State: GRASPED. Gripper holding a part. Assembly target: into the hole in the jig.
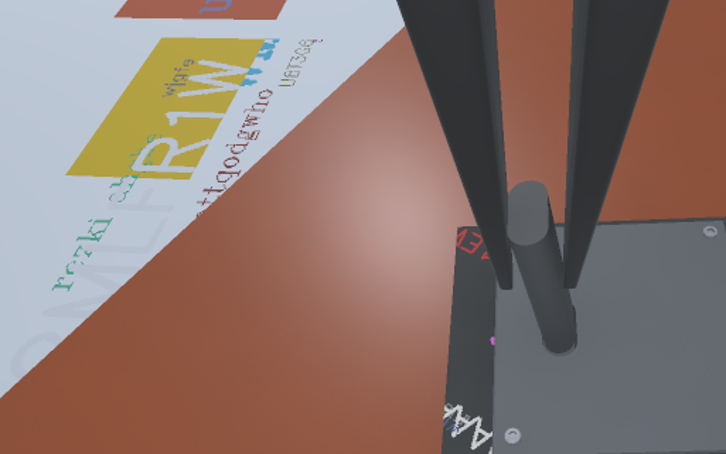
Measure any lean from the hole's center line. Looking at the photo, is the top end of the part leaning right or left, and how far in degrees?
Left, 7.8°
